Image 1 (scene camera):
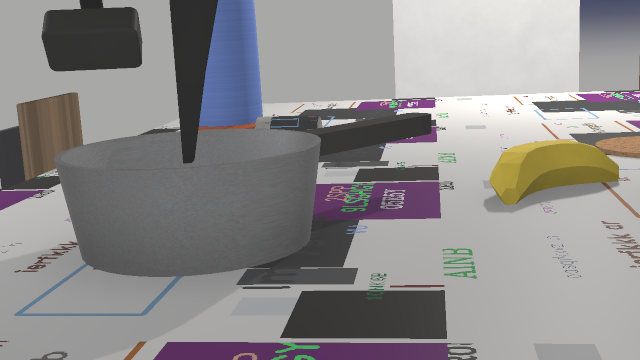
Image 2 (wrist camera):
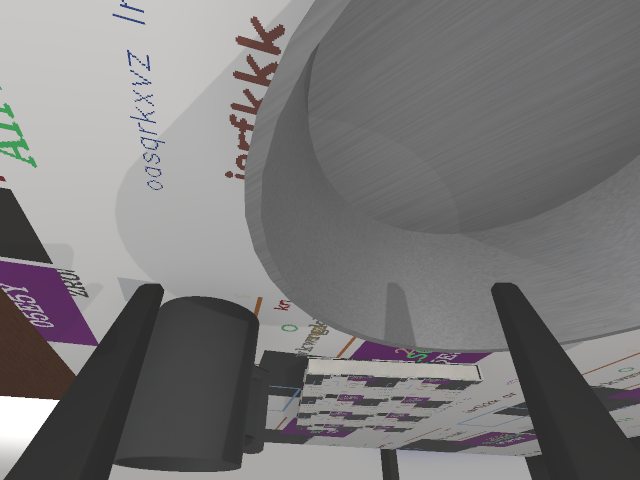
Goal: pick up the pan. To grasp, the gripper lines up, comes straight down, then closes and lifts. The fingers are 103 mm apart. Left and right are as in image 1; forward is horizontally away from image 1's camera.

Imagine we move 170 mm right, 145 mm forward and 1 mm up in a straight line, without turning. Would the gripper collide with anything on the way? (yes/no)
yes
